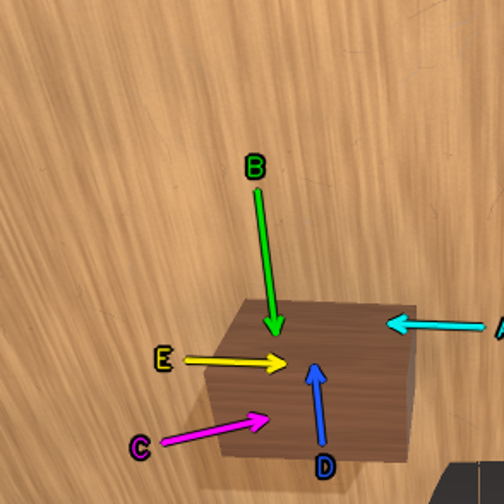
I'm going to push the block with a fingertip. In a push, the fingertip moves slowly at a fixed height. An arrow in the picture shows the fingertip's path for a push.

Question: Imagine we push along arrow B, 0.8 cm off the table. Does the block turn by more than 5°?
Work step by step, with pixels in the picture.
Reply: The push goes from [257, 191] to [275, 332].
In the picture, it goes mostly down.
The center of mass is at [323, 377]. Projected to the push's height, it's at [329, 355].
The push's line passes left of the center of mass.
Pushing down, left of the center of mass, turns it counterclockwise.
Answer: Yes
